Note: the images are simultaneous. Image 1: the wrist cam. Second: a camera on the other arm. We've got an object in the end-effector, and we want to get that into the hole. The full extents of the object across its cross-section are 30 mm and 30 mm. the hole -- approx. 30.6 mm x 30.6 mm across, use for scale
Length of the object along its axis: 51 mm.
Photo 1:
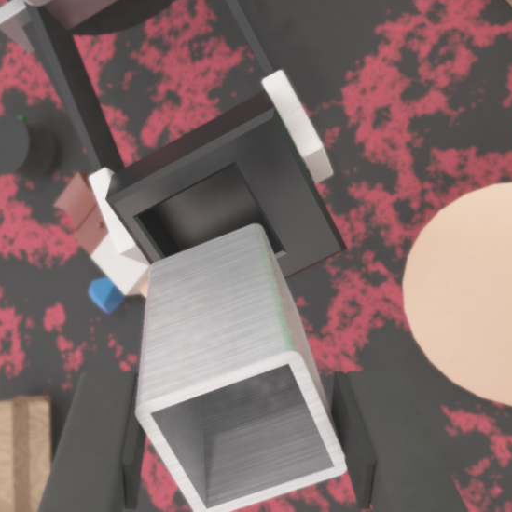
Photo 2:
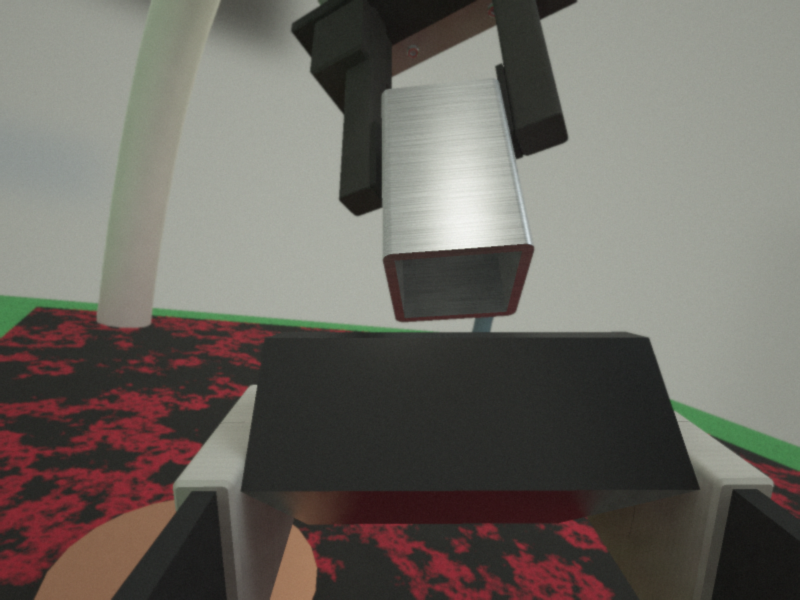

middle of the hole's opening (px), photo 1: (211, 235)
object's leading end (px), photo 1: (225, 292)
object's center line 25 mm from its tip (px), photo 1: (233, 351)
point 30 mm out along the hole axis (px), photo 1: (217, 290)
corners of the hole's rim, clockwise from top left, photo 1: (137, 217), (233, 166), (283, 252), (191, 297)
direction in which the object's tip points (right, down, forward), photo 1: [-0.04, -0.42, 0.91]
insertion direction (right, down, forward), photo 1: [-0.04, -0.44, 0.90]
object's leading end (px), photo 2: (456, 288)
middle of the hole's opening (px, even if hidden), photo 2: (470, 385)
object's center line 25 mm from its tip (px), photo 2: (447, 203)
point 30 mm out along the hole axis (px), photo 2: (457, 256)
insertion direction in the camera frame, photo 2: [0.00, 0.86, -0.51]
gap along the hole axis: 24.5 mm
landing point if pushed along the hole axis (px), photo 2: (466, 394)
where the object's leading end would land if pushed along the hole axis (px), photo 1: (219, 247)
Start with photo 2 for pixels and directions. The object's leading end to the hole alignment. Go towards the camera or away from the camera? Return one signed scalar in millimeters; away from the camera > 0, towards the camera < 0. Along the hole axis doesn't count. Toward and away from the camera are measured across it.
-4.6
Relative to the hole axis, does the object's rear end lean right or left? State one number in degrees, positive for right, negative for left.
0
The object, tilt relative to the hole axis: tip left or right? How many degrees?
0 degrees
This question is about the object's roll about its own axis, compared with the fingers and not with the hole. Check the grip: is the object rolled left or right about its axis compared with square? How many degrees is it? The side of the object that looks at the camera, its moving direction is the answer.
23 degrees right
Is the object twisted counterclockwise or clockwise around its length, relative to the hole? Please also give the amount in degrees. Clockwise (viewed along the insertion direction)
6 degrees clockwise
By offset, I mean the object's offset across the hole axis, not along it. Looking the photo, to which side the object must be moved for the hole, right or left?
Right
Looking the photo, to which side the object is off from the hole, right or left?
Left
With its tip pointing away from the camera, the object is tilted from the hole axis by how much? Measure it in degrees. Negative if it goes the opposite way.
1
